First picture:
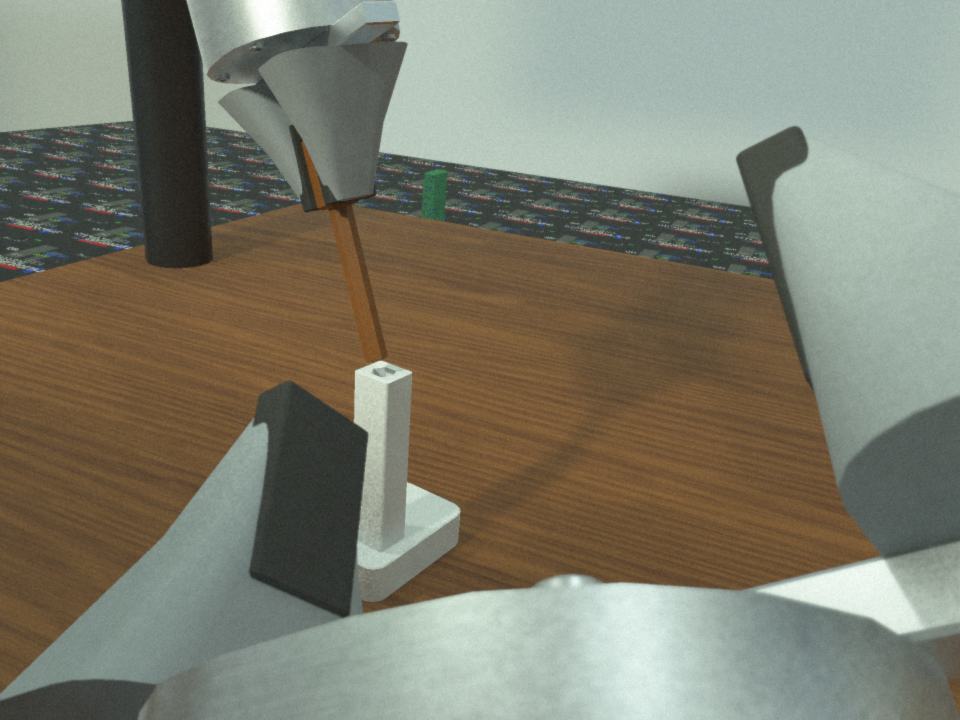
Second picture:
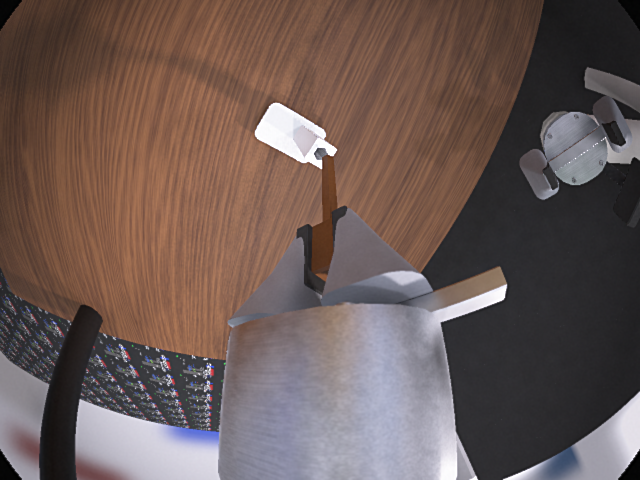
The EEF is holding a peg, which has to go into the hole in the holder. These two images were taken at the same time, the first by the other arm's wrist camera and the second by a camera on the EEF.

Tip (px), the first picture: (376, 359)
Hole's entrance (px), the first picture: (383, 371)
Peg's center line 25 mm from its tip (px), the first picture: (359, 288)
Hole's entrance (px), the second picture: (320, 154)
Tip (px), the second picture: (327, 159)
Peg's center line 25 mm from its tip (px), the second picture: (329, 185)
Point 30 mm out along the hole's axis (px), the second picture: (334, 168)
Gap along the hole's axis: 5.8 mm
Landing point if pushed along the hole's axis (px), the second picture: (325, 157)
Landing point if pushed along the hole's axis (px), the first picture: (376, 374)
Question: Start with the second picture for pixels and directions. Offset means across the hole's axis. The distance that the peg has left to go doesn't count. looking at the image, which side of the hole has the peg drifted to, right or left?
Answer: right
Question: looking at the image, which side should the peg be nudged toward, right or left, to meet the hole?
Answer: left
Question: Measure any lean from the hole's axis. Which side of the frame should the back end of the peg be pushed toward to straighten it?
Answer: Right
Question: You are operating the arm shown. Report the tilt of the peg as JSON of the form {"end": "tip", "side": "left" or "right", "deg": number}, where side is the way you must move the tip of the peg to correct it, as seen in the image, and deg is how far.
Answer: {"end": "tip", "side": "left", "deg": 12}
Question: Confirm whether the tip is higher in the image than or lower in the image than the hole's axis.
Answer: Lower
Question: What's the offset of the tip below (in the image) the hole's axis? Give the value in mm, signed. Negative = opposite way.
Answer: 2.2
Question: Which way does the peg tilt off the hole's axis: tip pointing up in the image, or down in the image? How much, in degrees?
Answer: 17° up
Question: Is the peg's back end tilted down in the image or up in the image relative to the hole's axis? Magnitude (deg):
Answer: 17° down
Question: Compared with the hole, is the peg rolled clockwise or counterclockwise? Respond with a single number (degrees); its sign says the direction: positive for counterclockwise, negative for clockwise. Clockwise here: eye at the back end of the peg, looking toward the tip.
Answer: -19
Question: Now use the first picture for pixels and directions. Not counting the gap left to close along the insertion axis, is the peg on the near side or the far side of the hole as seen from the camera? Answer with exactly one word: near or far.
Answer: near
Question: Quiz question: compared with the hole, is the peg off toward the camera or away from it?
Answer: Toward it
